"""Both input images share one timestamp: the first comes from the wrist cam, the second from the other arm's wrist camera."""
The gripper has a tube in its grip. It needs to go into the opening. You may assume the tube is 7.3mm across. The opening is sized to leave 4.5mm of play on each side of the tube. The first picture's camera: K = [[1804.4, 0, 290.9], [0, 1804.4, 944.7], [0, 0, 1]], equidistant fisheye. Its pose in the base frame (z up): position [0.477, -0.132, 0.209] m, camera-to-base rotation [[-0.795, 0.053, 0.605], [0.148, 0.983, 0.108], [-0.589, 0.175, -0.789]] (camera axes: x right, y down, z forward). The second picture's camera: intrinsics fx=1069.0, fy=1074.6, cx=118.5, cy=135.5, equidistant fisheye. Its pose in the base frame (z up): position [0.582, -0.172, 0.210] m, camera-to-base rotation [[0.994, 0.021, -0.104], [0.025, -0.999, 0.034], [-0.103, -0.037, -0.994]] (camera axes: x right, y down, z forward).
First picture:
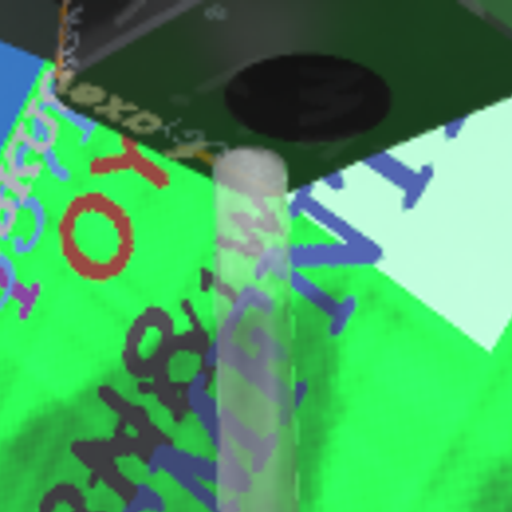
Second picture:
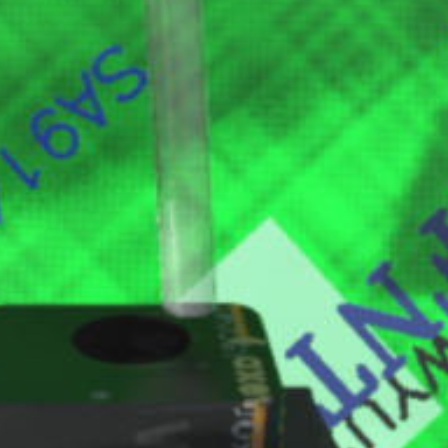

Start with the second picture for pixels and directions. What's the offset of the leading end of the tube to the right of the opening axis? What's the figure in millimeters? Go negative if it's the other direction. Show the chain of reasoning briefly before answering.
Leading end at (190, 306), opening at (131, 338)
Gap along the axis ≈ 4.6 mm
Pushed straight in, it lands at (189, 337)
Its miss has a component of 58.4 px to the right
Scale that way ≈ 7.35 px/mm
Offset = 58.4 / 7.35 = 7.9 mm
So: 7.9

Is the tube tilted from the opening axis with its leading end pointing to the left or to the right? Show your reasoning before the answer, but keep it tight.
Leading end at (190, 306)
30 mm back along its center line: (178, 86)
If it were straight, that would be at (193, 86)
The difference has a component of 15.5 px to the left
At about 7.87 px/mm, that's 15.5 / 7.87 = 2.0 mm
Its tail end leans asin(2.0 / 30) = 4° that way, so its leading end points to the right
So: Right

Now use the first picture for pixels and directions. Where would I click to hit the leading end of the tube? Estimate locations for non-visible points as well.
(249, 167)

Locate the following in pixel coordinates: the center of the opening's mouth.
(308, 99)

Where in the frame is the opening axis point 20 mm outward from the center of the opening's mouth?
(304, 276)

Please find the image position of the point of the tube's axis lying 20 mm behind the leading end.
(254, 340)

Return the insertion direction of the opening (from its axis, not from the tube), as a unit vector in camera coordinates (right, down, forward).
[0.02, -0.99, 0.11]

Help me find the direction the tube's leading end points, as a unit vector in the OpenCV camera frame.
[-0.03, -0.99, 0.15]

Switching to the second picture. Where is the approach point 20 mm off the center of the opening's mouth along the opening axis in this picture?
(131, 197)

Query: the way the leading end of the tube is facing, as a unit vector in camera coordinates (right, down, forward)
[0.07, 0.97, 0.23]

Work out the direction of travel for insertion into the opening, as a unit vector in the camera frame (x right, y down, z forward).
[0.00, 0.97, 0.24]

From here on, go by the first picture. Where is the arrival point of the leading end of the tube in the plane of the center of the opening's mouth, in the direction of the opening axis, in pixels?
(251, 129)

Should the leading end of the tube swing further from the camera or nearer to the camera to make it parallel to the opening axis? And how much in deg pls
2 degrees nearer

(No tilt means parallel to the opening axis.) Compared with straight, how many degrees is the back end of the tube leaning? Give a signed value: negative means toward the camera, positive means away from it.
-2°

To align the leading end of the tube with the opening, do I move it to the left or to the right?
Right

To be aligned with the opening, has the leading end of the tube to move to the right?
Yes

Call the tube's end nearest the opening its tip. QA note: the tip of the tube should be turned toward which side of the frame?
Right

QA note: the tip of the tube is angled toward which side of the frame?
Left
